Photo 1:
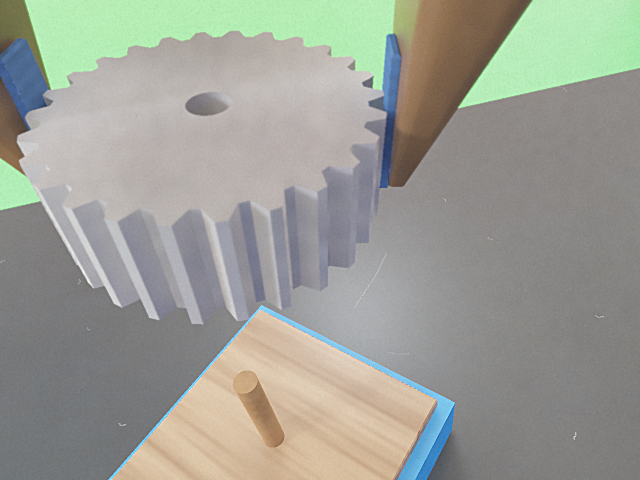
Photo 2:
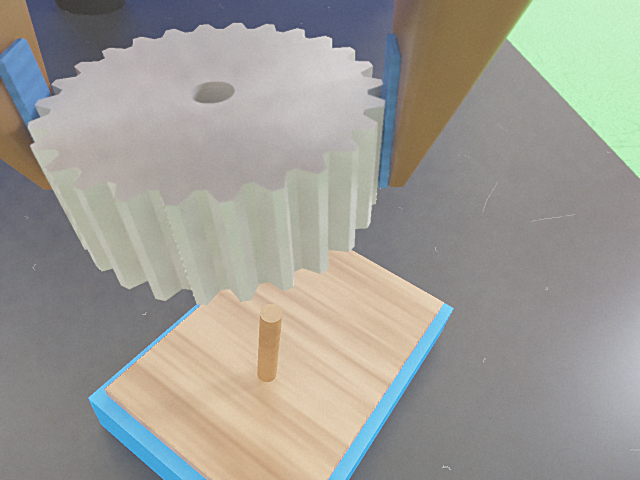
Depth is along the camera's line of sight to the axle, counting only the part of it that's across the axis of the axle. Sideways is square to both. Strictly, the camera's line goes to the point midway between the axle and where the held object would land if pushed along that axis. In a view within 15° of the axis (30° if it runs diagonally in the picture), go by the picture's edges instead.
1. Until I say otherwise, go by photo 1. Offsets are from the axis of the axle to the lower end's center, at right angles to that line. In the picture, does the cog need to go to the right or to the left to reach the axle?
It needs to go to the left.
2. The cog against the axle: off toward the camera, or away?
away
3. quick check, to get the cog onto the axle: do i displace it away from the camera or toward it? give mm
toward the camera, 3.7 mm
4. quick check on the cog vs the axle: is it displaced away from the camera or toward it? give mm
away from the camera, 3.7 mm
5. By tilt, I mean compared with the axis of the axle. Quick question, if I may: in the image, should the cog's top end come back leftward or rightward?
It should come back 7° leftward.
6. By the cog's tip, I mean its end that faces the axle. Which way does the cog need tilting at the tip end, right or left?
Right
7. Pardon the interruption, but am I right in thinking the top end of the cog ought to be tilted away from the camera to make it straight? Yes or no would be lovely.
Yes
